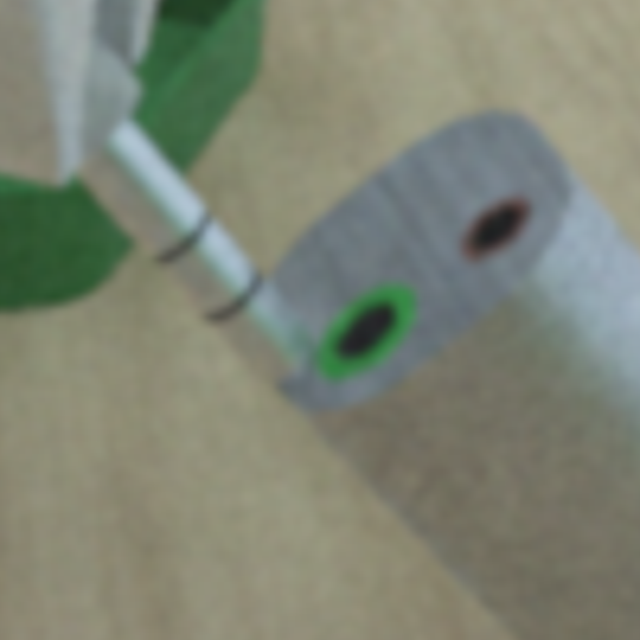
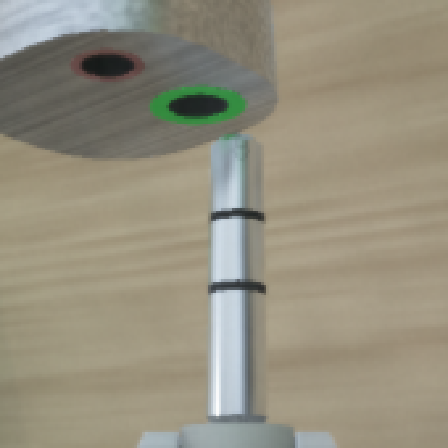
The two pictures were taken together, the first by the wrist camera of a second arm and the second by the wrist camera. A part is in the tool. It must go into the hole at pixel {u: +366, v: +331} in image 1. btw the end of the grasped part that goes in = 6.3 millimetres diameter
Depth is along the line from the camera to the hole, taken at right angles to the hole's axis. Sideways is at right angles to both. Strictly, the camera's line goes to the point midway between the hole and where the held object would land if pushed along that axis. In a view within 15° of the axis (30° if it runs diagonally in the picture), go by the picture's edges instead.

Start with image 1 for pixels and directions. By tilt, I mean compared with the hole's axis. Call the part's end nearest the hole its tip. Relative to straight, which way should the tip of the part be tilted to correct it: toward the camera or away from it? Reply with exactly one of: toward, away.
away

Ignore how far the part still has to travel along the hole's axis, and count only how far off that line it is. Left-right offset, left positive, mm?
7 mm

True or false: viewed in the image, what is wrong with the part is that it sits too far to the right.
False

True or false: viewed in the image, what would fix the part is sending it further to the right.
True
